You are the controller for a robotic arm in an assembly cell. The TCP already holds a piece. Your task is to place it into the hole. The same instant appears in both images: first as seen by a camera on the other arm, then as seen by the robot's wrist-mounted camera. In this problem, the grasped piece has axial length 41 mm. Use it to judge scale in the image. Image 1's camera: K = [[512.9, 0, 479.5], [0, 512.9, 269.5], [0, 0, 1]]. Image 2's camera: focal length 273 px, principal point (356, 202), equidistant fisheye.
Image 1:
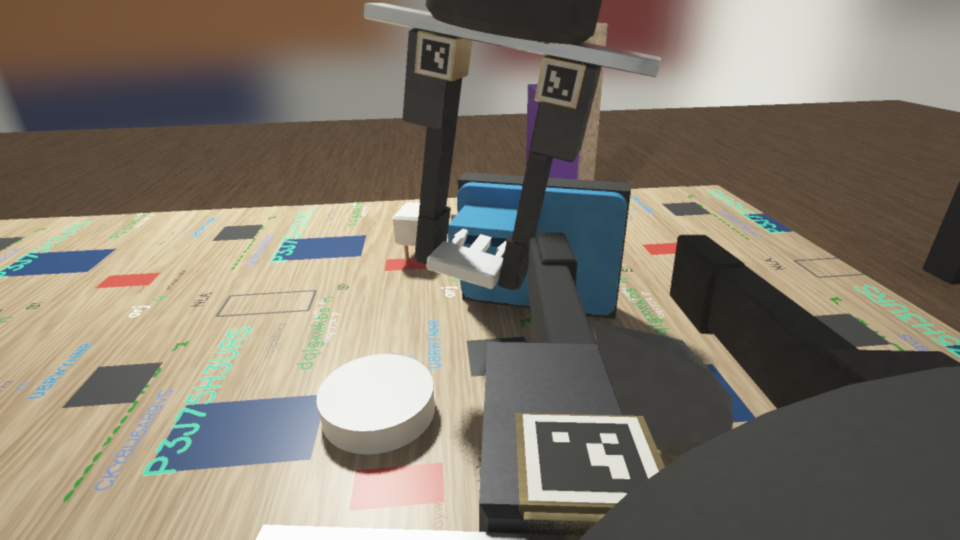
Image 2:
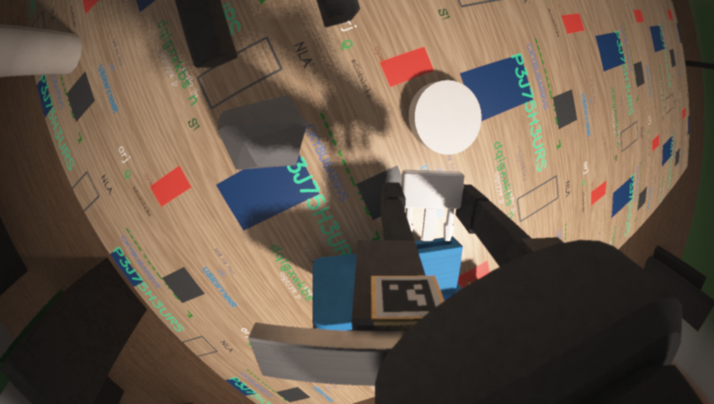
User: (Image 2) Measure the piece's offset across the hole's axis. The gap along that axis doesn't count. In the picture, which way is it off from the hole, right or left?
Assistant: left

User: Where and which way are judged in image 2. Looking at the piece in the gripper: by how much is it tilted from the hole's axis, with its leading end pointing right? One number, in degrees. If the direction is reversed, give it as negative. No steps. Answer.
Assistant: -2

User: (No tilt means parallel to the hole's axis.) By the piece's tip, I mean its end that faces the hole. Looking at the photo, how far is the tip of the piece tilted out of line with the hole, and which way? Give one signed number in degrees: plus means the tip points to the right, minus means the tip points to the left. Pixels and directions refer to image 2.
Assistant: -2°

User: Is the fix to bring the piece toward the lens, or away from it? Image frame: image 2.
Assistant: Away from the lens, 5.3 mm.

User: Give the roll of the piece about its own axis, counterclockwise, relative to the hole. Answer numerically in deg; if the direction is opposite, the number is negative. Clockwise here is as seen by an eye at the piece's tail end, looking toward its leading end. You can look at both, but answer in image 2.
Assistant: -10
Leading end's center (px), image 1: (485, 239)
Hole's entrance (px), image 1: (482, 240)
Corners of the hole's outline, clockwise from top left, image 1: (455, 233), (510, 238), (510, 248), (456, 243)
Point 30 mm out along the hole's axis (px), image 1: (467, 264)
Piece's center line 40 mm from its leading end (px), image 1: (460, 272)
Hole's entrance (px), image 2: (429, 245)
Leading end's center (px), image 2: (427, 238)
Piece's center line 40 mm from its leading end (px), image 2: (433, 173)
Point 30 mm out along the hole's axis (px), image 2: (432, 199)
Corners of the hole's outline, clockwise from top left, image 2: (403, 246), (449, 239), (453, 243), (406, 250)
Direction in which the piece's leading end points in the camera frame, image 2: [0.00, 0.94, 0.34]
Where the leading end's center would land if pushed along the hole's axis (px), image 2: (426, 249)
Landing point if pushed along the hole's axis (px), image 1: (488, 234)

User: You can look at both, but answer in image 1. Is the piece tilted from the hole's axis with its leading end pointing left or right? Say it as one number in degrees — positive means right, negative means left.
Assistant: 3

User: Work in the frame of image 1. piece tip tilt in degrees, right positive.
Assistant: 3
